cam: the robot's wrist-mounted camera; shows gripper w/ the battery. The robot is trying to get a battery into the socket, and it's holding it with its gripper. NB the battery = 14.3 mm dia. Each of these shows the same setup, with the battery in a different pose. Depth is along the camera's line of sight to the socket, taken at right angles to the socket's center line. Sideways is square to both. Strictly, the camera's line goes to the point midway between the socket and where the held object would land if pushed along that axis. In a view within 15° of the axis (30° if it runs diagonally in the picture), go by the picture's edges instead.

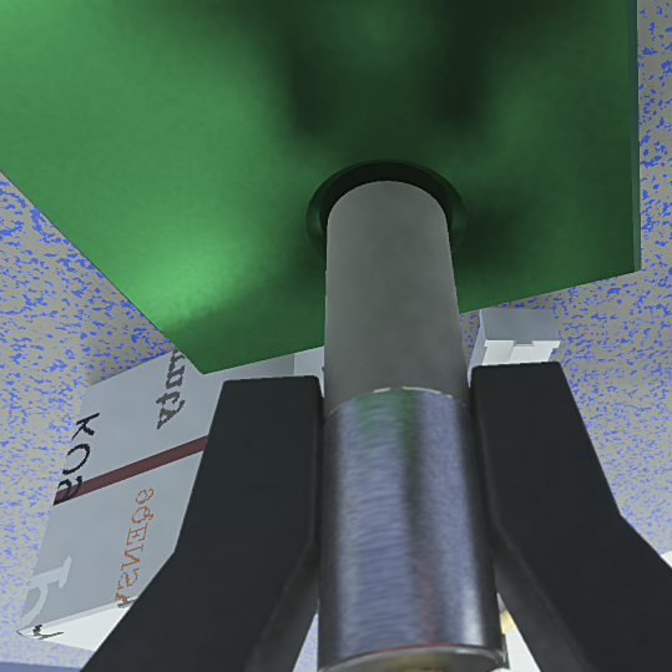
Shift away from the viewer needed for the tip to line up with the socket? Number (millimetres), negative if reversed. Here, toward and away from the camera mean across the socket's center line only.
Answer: 0.0
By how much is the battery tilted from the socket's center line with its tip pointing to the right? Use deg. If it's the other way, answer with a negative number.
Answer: 0
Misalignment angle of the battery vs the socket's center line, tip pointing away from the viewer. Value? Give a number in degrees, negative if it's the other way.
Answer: 0

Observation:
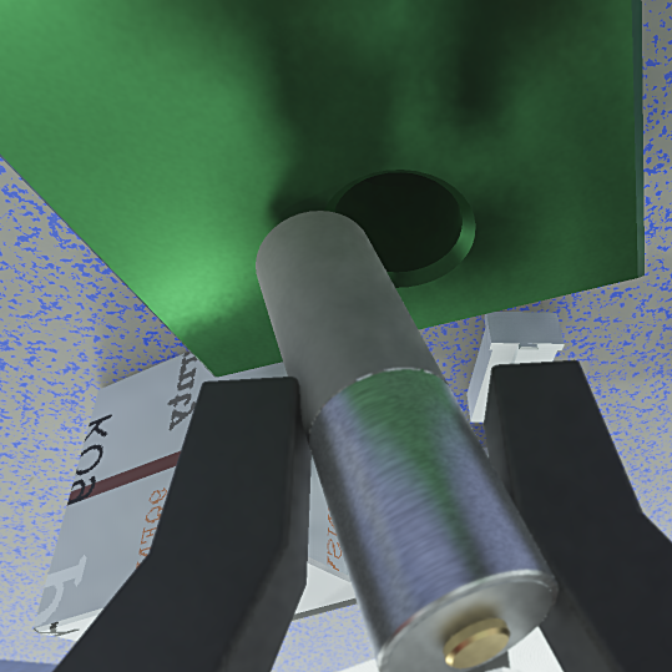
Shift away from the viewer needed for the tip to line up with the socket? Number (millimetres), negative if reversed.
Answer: -2.6
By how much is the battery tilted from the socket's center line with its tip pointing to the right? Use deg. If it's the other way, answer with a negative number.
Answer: -15
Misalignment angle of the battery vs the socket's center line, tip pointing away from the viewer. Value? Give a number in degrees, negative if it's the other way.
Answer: 11

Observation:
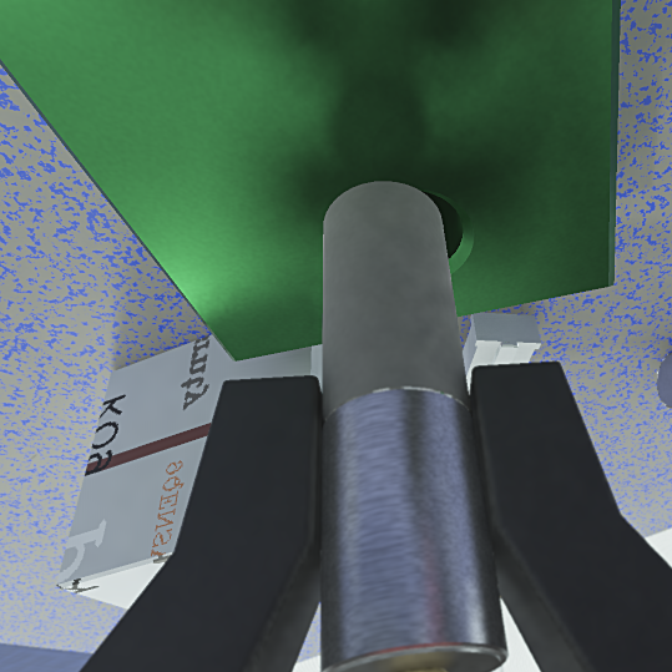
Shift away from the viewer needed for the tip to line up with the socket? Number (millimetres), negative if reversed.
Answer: 12.6
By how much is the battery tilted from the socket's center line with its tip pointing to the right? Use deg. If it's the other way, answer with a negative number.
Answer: -1
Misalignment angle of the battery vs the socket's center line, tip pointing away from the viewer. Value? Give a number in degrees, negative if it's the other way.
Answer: 0

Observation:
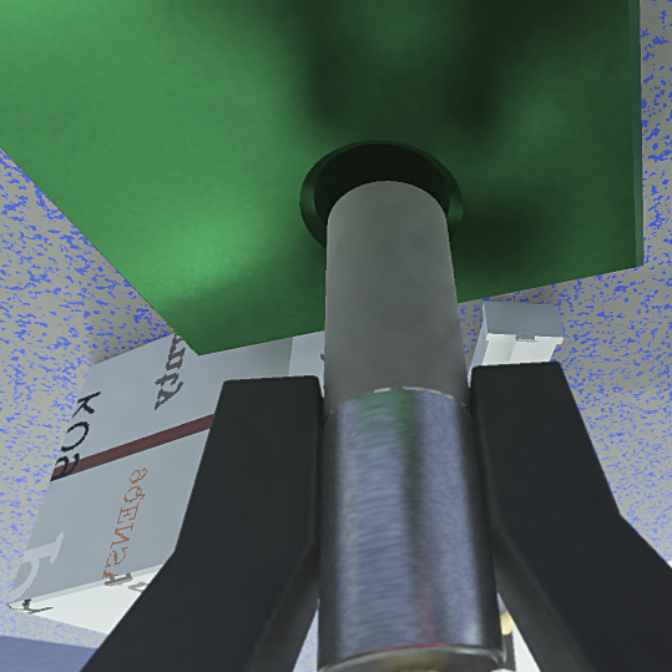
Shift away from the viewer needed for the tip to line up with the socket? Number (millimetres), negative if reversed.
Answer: -2.0
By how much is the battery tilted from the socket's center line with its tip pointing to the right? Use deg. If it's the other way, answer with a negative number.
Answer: -3
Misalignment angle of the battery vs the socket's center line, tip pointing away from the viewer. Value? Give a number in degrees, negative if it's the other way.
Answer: 0

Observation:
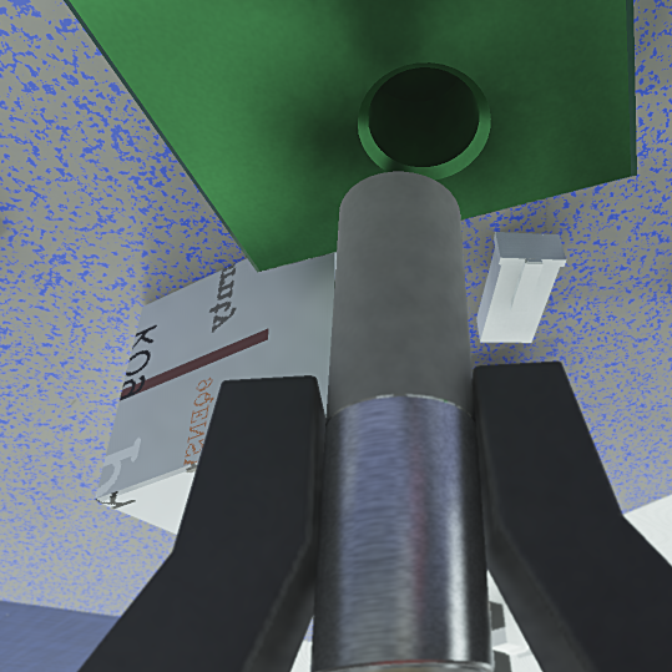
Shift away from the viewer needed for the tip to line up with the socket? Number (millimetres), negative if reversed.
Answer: 3.8
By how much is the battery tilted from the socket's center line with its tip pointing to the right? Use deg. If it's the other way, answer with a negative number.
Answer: 3
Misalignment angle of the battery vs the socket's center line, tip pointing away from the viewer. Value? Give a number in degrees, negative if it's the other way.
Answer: -4

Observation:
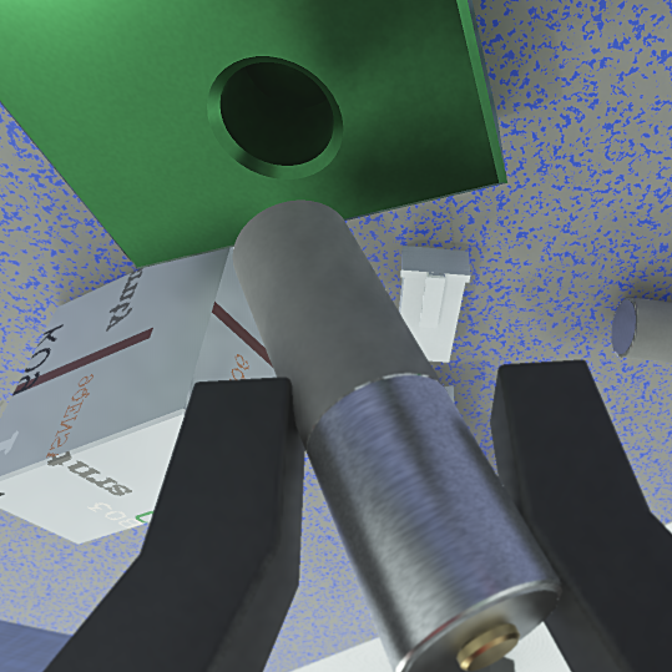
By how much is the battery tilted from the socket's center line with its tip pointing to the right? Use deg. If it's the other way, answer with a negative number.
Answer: -22

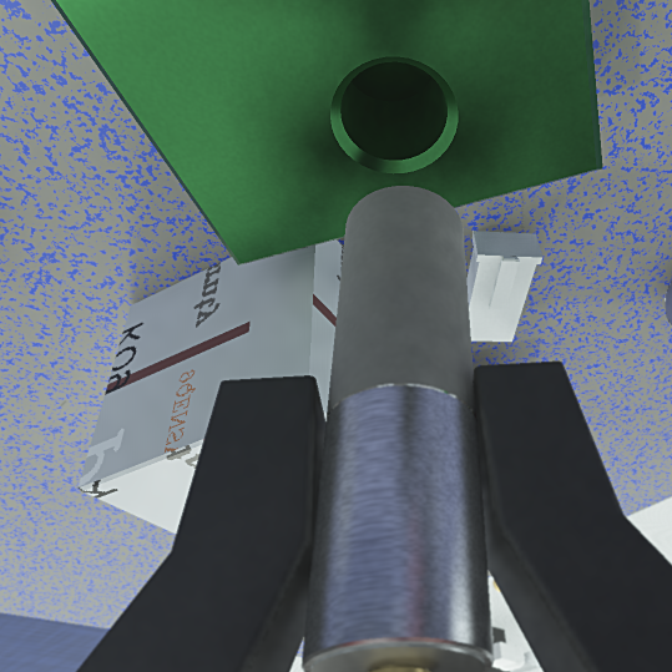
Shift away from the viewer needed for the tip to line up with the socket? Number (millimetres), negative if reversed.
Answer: 1.9
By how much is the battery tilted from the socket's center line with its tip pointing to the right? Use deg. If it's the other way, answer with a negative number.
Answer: 4
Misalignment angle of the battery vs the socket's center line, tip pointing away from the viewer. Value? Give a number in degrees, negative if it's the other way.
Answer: 0

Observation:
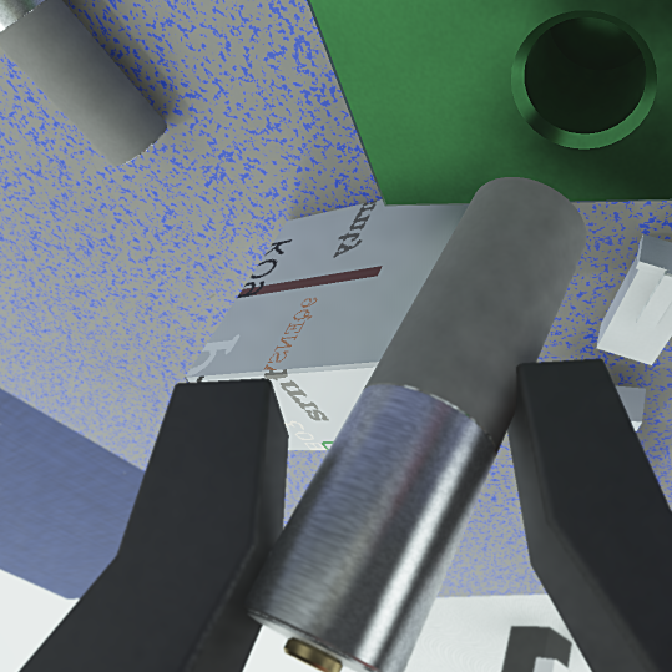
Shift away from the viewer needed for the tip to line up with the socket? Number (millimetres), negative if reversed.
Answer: -4.4
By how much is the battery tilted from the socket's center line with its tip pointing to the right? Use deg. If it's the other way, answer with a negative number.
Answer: 7
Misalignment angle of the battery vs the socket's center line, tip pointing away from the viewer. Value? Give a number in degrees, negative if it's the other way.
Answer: -7
